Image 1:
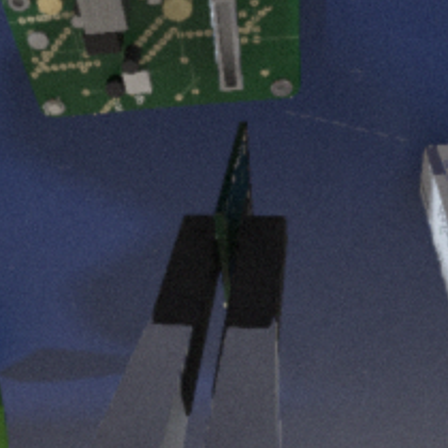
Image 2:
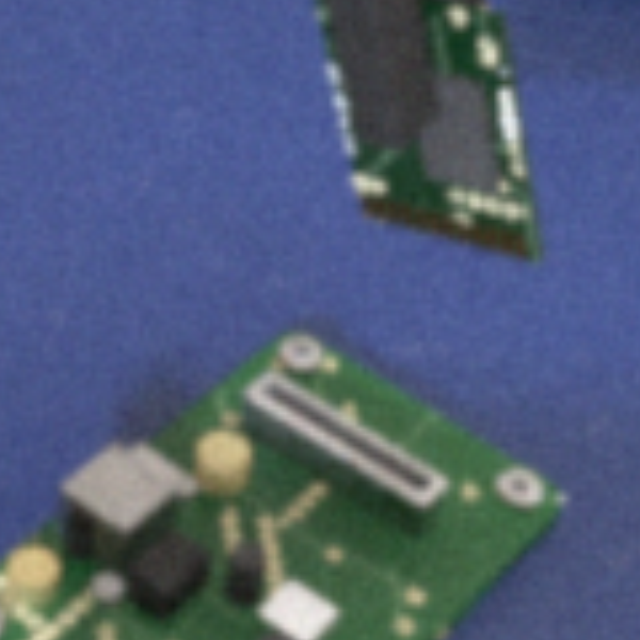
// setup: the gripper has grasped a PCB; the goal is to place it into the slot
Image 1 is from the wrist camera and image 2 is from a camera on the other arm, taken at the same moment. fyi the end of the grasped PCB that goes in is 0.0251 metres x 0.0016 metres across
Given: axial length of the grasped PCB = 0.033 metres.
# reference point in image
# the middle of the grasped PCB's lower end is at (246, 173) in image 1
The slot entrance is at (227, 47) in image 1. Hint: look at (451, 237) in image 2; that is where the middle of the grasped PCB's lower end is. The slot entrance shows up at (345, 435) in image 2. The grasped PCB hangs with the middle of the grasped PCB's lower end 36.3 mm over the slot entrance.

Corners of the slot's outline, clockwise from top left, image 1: (215, 3), (229, 2), (237, 86), (225, 87)
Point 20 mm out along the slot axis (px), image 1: (227, 100)
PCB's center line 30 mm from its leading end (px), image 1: (228, 261)
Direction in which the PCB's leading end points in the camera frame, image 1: [0.01, -0.51, 0.86]
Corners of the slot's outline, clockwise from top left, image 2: (257, 391), (272, 378), (436, 480), (422, 494)
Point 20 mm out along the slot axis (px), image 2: (367, 323)
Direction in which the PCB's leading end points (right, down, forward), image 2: [0.25, 0.77, 0.58]
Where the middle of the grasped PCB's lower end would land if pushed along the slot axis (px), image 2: (404, 448)
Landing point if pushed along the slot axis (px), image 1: (242, 67)
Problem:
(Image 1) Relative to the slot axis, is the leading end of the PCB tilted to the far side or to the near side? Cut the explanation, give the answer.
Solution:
Far side
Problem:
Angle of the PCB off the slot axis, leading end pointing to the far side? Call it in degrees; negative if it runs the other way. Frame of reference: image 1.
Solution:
17
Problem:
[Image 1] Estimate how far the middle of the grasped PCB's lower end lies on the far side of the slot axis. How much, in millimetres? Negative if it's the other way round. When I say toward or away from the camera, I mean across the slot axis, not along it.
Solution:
6.8
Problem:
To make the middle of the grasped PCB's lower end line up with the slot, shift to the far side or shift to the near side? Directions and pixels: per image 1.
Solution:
Near side
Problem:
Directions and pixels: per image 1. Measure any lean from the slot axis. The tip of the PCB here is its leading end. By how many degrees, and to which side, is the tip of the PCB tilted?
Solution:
8° to the right
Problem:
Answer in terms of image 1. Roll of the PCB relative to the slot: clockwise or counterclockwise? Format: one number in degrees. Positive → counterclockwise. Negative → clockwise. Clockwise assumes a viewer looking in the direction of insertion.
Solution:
0
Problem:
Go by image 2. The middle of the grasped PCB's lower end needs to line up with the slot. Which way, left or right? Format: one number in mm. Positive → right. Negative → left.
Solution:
-7.8
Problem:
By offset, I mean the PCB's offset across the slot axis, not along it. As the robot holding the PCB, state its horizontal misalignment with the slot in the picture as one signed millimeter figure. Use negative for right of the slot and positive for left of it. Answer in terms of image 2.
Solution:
-7.8 mm
